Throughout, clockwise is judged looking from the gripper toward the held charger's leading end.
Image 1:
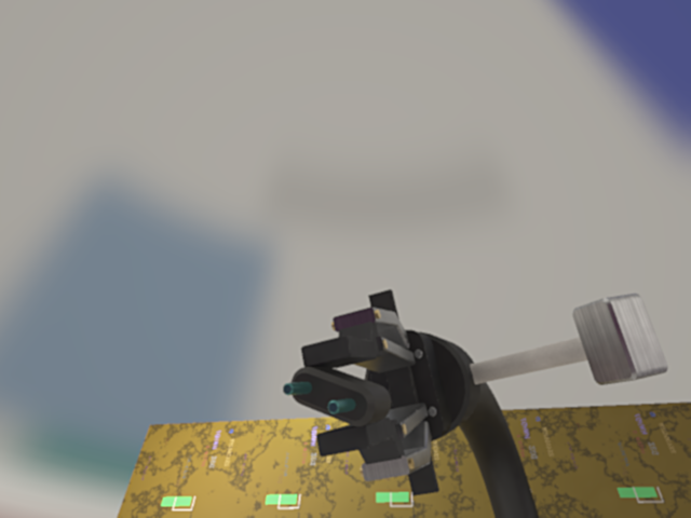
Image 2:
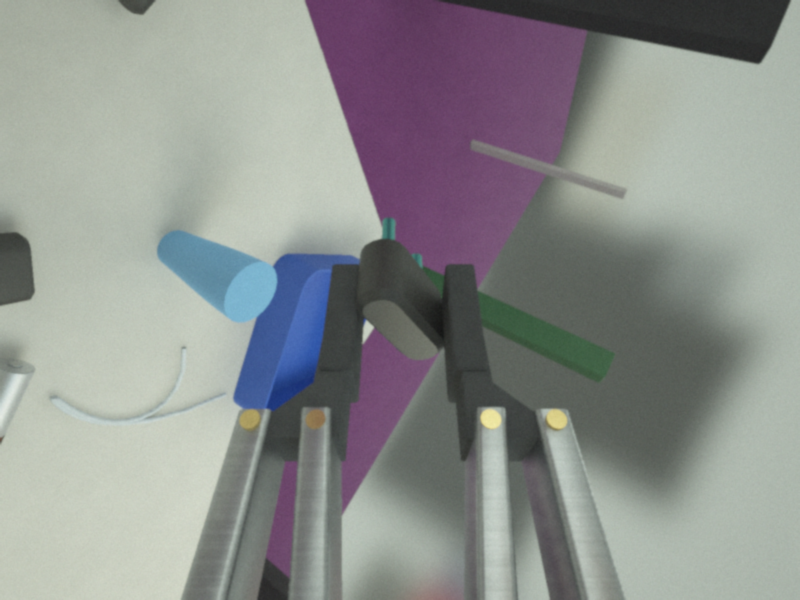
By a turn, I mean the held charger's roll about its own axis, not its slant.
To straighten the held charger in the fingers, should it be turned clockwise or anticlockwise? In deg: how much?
30 degrees clockwise
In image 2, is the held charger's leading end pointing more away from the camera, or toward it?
away
